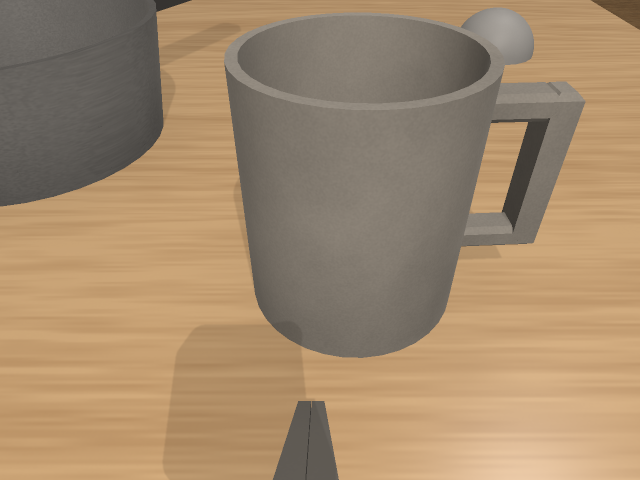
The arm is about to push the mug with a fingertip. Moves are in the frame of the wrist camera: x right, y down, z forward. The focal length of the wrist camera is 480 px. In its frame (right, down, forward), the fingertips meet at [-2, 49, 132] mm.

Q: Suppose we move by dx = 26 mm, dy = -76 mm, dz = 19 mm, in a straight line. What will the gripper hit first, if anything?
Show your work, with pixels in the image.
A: Path of the gripper's tip: [311, 416] to [393, 151]
Height above the table: 12 mm to 58 mm
After 34 mm, a finger hits the mug at [345, 285].
Answer: The mug

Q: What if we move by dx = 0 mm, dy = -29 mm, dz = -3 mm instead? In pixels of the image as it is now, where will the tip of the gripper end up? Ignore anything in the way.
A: [311, 313]

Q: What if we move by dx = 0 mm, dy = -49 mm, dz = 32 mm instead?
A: [313, 239]

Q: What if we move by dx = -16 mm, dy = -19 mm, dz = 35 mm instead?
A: [267, 324]
